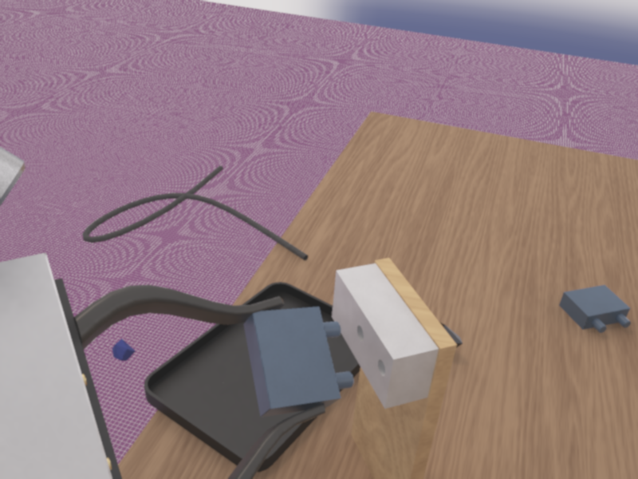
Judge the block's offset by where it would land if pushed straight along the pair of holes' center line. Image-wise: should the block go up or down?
Down
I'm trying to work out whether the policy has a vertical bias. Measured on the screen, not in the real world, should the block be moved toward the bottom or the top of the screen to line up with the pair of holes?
Bottom
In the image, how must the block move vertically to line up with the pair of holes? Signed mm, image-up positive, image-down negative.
-1 mm
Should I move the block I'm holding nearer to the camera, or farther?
I should move it farther.
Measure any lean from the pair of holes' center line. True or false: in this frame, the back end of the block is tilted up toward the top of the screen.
True
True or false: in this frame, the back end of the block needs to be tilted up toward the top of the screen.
False
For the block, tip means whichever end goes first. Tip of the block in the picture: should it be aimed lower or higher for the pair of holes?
higher
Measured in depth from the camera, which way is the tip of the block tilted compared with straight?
Away from the camera
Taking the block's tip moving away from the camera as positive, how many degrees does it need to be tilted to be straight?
-8°
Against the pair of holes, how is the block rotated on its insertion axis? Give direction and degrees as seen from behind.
Clockwise 29°
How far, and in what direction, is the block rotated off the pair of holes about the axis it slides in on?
29 degrees clockwise
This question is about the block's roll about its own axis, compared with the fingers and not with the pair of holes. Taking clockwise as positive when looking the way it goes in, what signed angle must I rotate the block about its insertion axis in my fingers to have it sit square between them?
4°
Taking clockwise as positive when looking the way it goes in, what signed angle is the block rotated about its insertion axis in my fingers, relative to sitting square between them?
-4°
